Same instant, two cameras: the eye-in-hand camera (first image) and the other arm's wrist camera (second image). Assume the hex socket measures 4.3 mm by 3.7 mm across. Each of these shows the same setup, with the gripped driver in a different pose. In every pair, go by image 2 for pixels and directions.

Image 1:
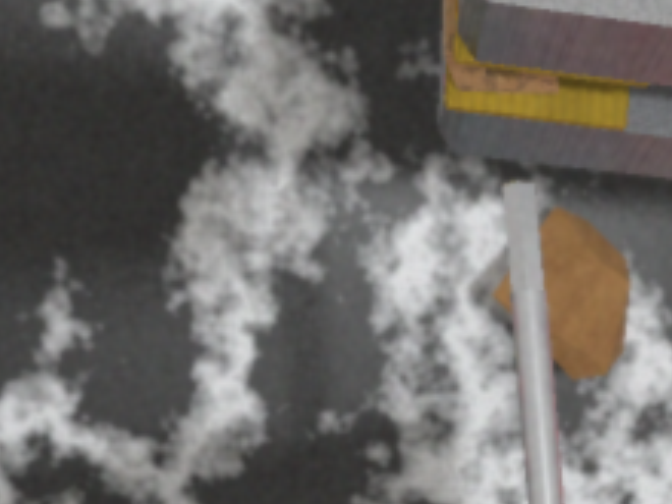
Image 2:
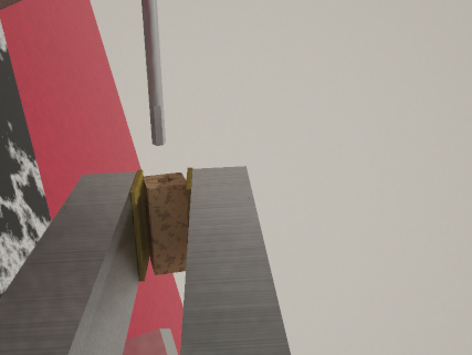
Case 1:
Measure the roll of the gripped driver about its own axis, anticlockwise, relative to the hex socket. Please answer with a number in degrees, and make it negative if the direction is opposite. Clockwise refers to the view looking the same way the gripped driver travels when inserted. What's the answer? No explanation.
0
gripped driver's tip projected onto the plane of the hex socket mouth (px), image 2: (162, 182)
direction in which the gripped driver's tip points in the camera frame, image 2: [0.01, 0.89, 0.45]

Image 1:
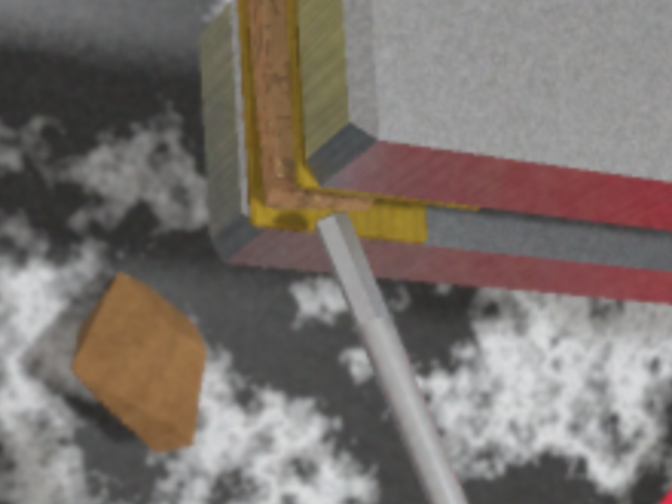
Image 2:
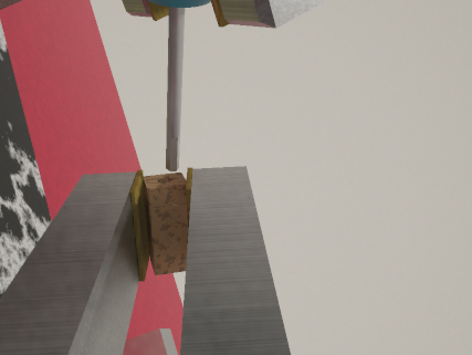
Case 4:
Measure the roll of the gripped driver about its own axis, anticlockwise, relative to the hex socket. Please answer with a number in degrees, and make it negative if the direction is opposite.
0
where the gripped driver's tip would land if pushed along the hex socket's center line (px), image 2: (173, 179)
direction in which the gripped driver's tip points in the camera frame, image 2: [-0.08, 0.79, 0.61]

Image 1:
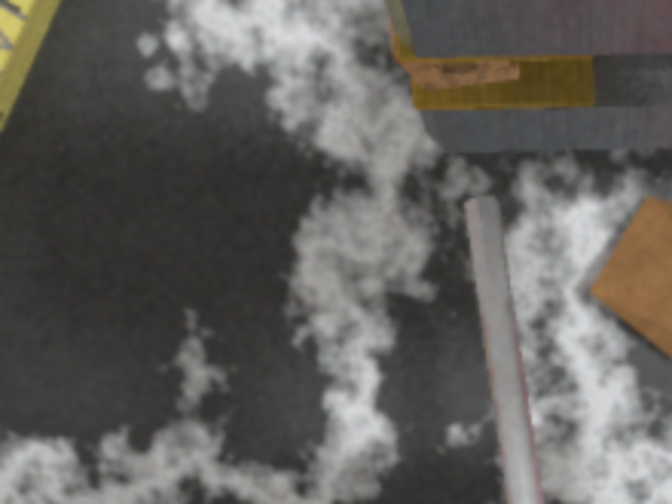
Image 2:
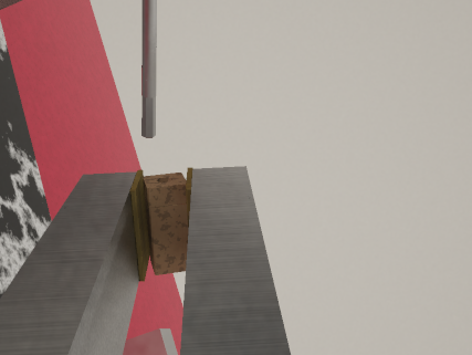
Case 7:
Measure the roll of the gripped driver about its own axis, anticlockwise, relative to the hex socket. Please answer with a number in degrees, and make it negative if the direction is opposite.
0
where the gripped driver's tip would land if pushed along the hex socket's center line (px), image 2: (152, 181)
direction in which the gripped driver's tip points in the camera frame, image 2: [-0.06, 0.90, 0.42]

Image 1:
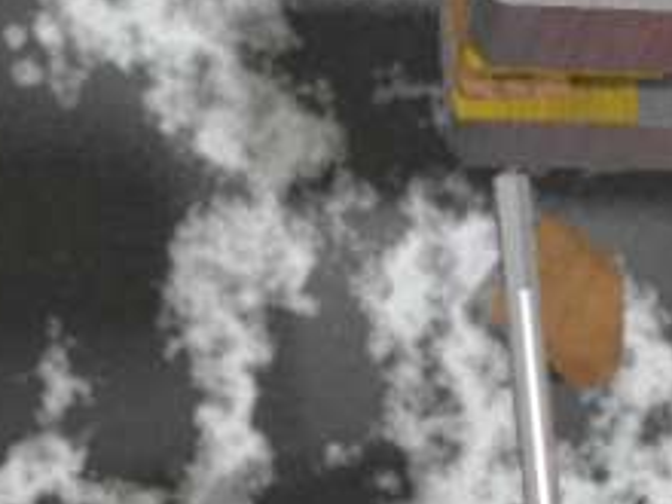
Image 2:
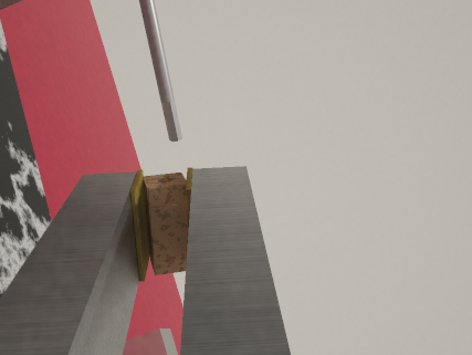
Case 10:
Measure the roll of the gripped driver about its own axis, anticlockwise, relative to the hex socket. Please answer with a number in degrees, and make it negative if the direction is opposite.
-19
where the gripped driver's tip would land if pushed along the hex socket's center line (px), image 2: (178, 177)
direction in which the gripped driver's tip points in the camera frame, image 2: [0.17, 0.90, 0.40]

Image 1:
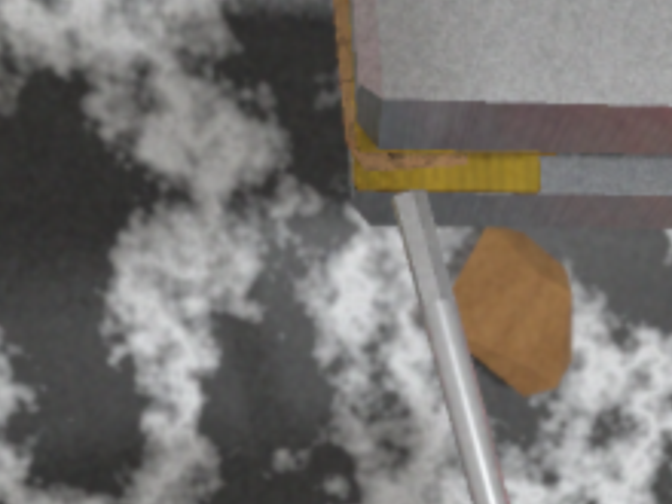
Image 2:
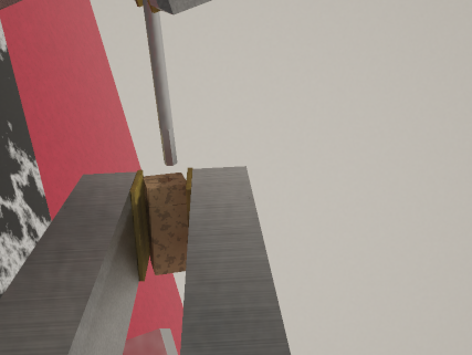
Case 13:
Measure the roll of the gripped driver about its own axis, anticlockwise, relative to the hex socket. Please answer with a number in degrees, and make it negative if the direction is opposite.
-20
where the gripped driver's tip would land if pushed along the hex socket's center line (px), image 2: (172, 178)
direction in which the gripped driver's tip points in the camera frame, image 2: [0.06, 0.85, 0.53]
